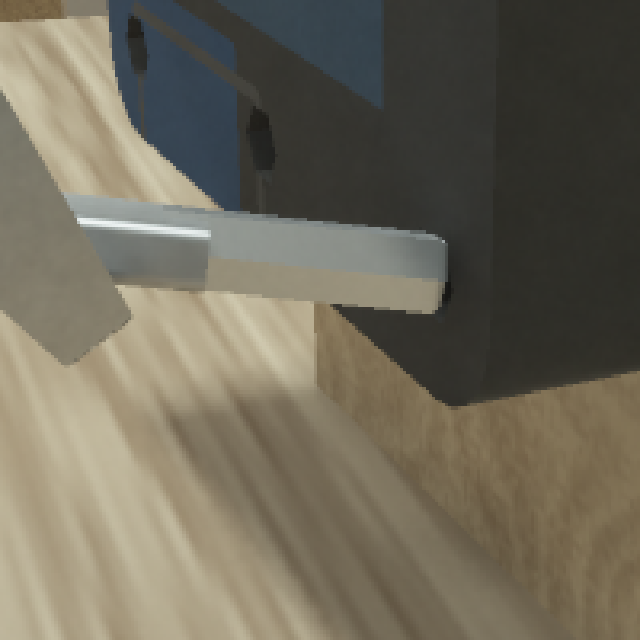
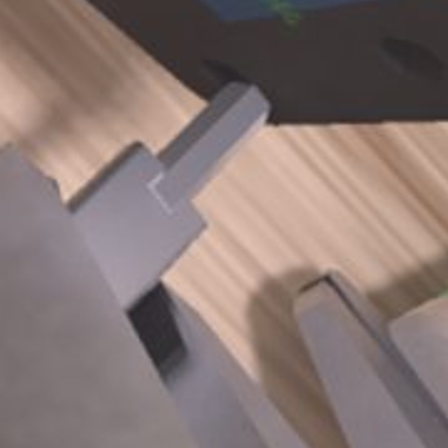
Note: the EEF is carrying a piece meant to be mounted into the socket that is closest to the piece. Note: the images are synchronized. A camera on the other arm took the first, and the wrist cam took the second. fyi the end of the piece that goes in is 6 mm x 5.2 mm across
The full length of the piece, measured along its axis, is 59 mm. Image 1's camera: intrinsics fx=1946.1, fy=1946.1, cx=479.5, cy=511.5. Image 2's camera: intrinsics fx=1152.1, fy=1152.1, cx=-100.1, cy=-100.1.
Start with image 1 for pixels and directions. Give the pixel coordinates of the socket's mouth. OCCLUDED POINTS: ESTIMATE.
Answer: (431, 276)
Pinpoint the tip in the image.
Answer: (439, 274)
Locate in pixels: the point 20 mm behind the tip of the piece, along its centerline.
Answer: (153, 244)
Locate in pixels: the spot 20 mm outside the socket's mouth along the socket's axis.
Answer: (168, 320)
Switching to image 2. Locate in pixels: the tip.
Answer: (249, 100)
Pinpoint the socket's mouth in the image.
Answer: (224, 76)
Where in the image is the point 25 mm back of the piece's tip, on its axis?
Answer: (116, 235)
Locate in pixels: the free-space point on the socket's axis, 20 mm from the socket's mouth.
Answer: (141, 222)
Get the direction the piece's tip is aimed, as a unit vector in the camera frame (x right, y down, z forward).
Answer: [0.71, -0.46, 0.53]
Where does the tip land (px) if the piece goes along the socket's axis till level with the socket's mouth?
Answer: (253, 93)
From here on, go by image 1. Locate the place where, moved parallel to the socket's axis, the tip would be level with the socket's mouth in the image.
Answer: (452, 272)
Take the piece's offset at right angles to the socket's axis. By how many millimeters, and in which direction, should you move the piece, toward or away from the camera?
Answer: 3.7 mm away from the camera
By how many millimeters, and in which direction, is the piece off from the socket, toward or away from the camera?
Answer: 3.7 mm toward the camera
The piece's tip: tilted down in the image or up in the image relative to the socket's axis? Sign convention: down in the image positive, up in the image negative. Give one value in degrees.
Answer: 15
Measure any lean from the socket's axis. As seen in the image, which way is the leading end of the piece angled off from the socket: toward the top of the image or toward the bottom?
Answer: bottom
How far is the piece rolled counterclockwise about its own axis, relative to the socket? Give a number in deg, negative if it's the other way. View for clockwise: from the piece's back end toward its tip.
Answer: 10
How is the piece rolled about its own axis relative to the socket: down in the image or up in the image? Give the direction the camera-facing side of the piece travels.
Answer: up
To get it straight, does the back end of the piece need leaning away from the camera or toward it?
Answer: Toward the camera
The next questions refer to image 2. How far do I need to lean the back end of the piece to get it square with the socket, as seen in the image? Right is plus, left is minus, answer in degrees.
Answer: 12°
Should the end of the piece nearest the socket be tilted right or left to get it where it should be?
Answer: left
